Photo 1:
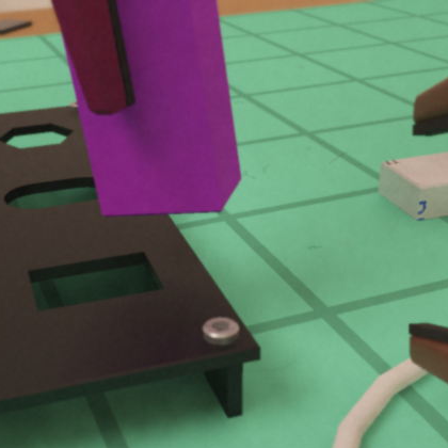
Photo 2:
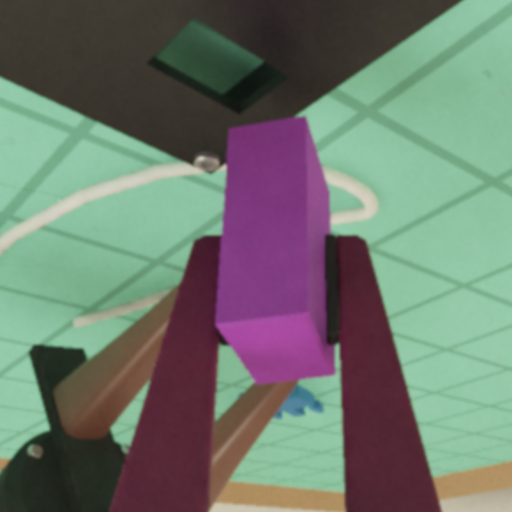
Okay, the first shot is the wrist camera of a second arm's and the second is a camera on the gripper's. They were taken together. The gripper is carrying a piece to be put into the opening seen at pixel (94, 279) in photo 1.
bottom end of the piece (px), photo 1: (174,199)
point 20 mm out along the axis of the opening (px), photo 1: (85,189)
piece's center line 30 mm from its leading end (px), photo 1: (146,50)
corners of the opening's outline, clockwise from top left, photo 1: (27,270), (144,251), (164,288), (37,311)
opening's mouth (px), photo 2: (219,70)
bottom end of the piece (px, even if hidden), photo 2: (282,159)
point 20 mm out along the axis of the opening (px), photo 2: (217,147)
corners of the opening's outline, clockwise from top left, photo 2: (145,63), (194,17), (289,77), (239,114)
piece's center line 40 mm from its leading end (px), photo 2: (280,314)
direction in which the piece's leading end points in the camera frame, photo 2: [-0.02, -0.84, 0.54]
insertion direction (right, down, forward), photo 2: [-0.04, -0.91, 0.42]
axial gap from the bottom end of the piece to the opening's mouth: 15.0 mm
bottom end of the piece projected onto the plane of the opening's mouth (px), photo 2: (281,105)
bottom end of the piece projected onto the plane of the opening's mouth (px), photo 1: (176,264)

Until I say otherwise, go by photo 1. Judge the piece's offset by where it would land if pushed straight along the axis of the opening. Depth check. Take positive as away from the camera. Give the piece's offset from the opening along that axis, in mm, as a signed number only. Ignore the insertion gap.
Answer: +3.8

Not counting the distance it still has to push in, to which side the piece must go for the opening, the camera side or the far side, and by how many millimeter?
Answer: To the camera side, 3.8 mm.

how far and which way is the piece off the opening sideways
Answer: 17.3 mm right

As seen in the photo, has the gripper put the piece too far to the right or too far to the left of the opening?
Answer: It has put it too far to the right.

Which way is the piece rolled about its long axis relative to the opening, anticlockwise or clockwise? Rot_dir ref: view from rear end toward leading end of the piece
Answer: clockwise

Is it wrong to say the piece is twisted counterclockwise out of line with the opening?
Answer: Yes

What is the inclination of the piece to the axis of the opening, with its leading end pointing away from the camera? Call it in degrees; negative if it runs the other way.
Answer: -3

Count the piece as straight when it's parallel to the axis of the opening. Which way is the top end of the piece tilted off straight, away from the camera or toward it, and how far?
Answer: Away from the camera, 3 degrees

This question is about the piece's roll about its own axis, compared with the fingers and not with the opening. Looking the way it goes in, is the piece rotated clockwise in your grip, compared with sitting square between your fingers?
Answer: No

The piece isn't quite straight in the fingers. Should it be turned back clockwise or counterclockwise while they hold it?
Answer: It should be turned back clockwise, 13 degrees.

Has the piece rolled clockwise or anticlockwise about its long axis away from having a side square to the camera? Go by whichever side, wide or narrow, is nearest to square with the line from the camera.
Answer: clockwise

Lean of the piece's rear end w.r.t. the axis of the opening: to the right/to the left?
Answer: left

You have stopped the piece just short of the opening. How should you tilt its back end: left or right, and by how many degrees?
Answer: Right, 7°
